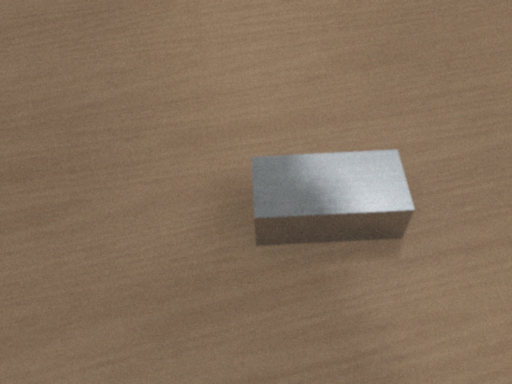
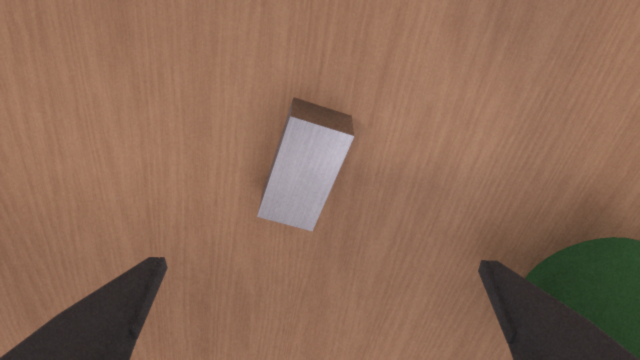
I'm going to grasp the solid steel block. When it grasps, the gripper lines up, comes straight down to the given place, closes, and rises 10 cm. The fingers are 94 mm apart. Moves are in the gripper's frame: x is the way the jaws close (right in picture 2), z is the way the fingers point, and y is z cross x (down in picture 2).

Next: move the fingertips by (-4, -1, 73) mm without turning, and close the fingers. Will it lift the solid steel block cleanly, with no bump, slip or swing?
Yes

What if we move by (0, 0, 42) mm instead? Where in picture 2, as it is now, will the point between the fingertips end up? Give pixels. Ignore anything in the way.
(323, 183)

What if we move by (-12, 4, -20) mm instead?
(277, 328)

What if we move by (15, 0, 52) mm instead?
(359, 169)
